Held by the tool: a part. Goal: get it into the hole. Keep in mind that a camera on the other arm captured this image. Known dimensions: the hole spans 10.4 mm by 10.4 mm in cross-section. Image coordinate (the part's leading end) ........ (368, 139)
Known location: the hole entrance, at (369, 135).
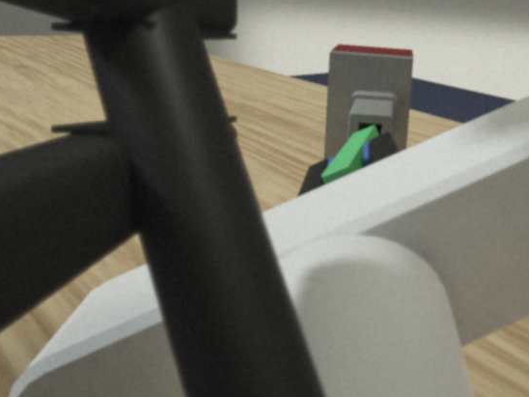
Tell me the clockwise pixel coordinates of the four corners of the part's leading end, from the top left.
(355, 133), (374, 126), (382, 144), (363, 152)
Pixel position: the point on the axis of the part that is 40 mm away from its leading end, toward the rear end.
(352, 166)
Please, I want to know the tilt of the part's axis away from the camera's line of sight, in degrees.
16°
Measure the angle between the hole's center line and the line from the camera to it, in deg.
16°
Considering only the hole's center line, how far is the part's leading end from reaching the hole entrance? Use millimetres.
5.9 mm
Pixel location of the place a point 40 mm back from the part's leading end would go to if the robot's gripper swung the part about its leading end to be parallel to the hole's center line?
(362, 171)
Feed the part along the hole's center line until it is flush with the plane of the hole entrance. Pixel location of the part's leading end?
(369, 135)
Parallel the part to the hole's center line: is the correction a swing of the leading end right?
no
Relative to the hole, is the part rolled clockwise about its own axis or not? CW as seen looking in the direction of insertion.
no
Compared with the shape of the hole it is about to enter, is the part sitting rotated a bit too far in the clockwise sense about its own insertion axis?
No
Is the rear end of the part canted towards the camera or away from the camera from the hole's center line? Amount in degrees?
towards, 1°
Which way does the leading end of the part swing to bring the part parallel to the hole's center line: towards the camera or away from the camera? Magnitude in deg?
towards, 1°
